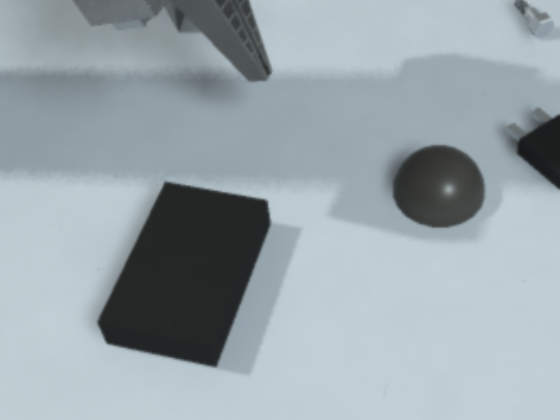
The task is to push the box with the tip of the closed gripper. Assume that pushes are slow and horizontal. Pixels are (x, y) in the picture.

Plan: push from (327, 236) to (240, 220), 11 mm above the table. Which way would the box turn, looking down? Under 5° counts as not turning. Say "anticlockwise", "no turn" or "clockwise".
anticlockwise
